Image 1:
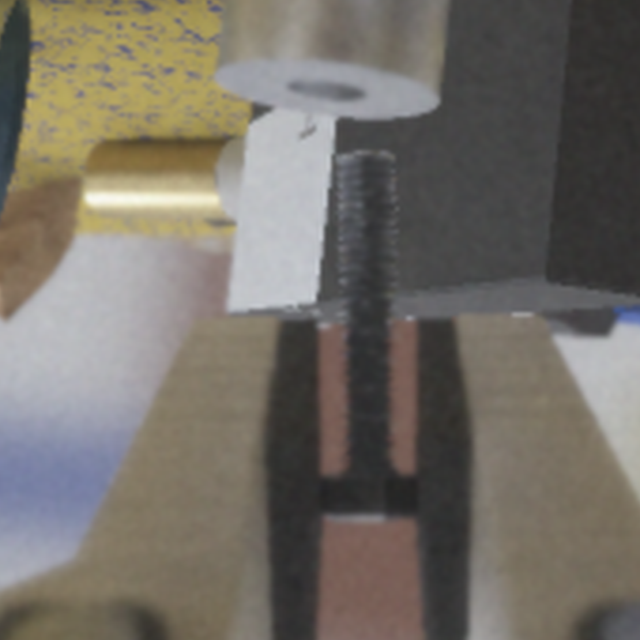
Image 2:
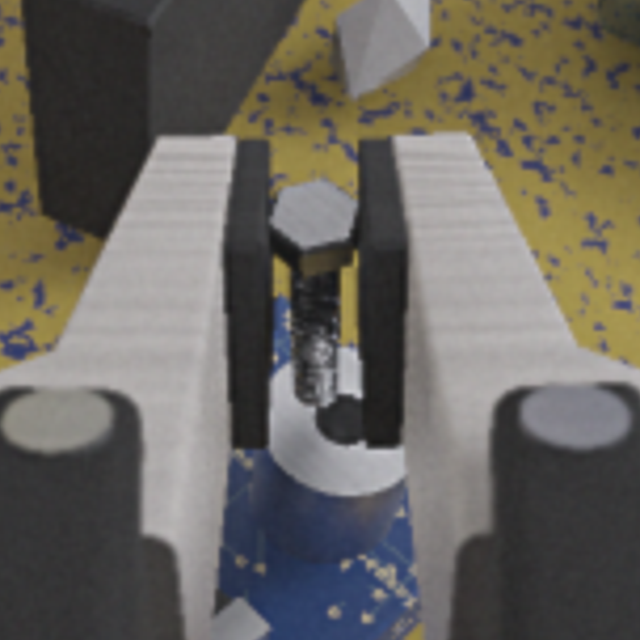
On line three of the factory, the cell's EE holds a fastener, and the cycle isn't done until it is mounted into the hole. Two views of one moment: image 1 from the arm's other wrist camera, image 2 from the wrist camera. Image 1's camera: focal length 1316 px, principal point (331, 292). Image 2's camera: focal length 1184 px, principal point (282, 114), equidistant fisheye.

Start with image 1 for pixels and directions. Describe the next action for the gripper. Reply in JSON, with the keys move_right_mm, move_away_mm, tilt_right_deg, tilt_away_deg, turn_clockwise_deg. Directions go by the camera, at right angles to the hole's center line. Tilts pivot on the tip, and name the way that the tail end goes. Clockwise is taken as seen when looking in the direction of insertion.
{"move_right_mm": -3.0, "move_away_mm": -0.5, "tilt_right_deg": -7, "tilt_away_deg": 0, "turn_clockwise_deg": 0}
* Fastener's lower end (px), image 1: (366, 156)
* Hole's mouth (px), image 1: (327, 91)
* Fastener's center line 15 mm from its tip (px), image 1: (368, 387)
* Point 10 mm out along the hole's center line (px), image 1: (310, 242)
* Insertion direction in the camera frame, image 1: [0.11, -0.99, 0.08]
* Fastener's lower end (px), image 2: (315, 388)
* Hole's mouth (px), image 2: (344, 419)
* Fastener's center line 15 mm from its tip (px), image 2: (314, 283)
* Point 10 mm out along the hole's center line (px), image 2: (361, 358)
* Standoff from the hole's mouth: 4 mm
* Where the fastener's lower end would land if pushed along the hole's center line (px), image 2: (310, 411)
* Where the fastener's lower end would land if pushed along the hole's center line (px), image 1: (372, 97)
